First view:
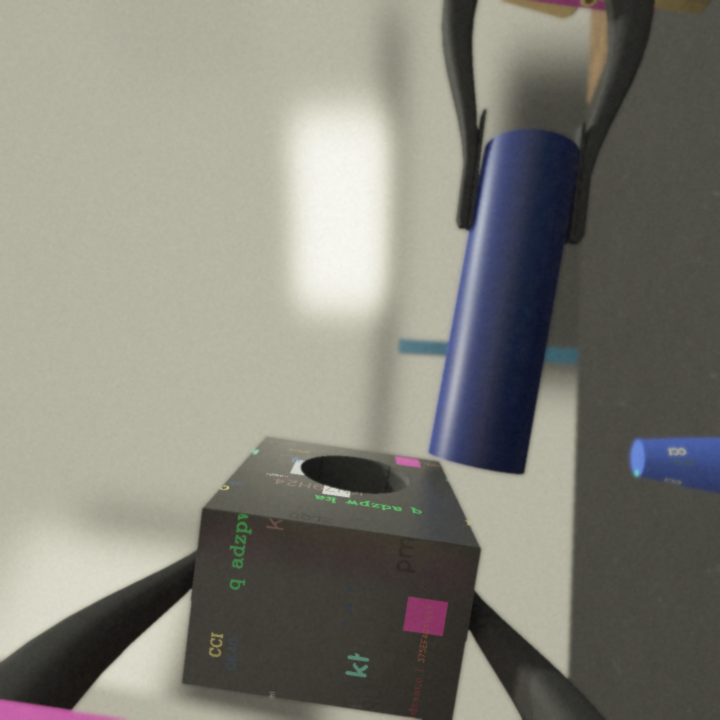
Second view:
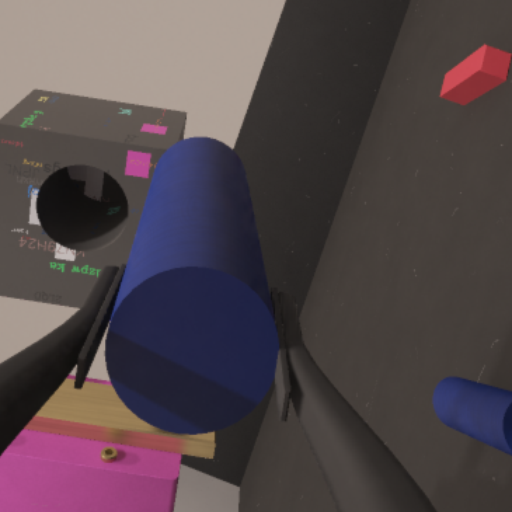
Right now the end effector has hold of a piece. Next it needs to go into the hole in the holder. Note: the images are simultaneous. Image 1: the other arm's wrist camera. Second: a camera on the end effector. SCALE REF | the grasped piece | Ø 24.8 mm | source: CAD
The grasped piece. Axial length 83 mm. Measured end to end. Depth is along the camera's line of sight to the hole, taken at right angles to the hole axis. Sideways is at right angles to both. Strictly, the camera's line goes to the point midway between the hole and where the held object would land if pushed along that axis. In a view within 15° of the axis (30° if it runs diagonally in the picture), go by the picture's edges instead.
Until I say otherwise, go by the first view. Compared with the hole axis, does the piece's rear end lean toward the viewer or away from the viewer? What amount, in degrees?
away, 8 deg

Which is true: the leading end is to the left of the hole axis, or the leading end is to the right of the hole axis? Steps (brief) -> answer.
Leading end at [475, 462], hole at [354, 472]
Gap along the axis ≈ 2.8 mm
Pushed straight in, it lands at [473, 472]
Its miss has a component of 116.9 px to the right
Scale that way ≈ 4.1 px/mm
Offset = 116.9 / 4.1 = 28.5 mm
Answer: right

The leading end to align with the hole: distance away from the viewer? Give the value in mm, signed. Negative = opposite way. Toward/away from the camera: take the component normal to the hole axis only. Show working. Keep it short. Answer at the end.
The first view: leading end at [475, 462], hole at [354, 472]
The second view: leading end at [200, 182], hole at [82, 208]
Let g be the gap along the axis, d the offset away from the first view's camera, and s the offset to the right in the first view
s ≈ 28.5 mm
In the first view it looks 7.1 mm out along the axis: 0.95 g + 0.31 d - 0.04 s = 7.1
In the second view it looks -19.6 mm out along the axis: 0.49 g - 0.85 d - 0.19 s = -19.6
Solving: g = 2.7 mm, d = 18.3 mm
Answer: -18.3

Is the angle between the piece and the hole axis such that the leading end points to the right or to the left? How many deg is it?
left, 2 deg
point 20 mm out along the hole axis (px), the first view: [366, 388]
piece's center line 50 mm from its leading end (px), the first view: [508, 275]
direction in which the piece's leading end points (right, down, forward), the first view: [-0.19, 0.98, -0.05]
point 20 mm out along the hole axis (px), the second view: [61, 245]
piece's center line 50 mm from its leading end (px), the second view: [196, 258]
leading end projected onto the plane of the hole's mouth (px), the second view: [200, 178]
